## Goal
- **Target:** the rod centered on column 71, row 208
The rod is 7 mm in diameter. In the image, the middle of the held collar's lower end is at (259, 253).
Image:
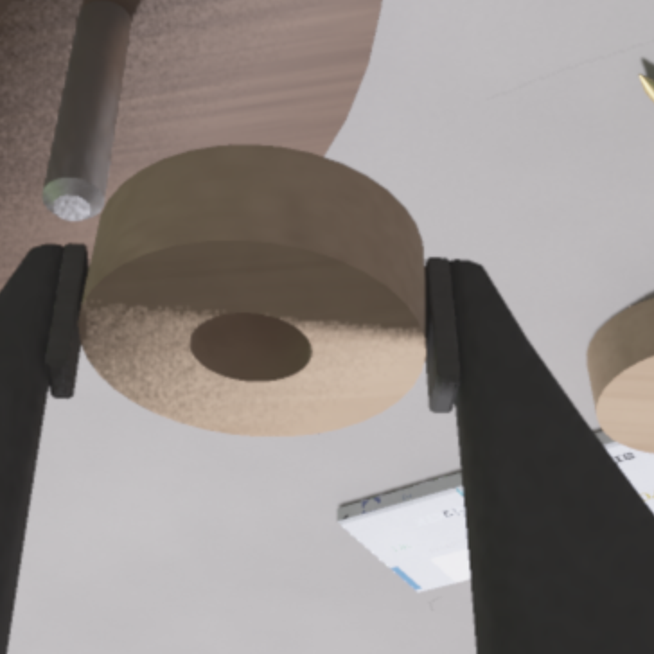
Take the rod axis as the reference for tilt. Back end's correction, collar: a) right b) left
a
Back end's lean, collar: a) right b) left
b
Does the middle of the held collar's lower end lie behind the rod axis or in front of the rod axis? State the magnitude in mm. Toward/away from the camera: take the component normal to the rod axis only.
In front, 10.7 mm
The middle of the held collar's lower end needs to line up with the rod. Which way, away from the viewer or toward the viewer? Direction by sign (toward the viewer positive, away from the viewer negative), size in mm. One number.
-10.7
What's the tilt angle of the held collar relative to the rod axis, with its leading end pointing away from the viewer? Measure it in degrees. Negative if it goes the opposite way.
-3.3
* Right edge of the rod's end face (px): (90, 210)
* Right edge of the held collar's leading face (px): (420, 275)
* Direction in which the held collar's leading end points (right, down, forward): [0.08, -0.74, 0.66]
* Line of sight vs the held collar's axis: 52.4 degrees
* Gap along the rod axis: 13.1 mm
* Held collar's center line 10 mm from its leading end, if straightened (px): (257, 333)
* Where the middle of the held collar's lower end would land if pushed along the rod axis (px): (262, 160)
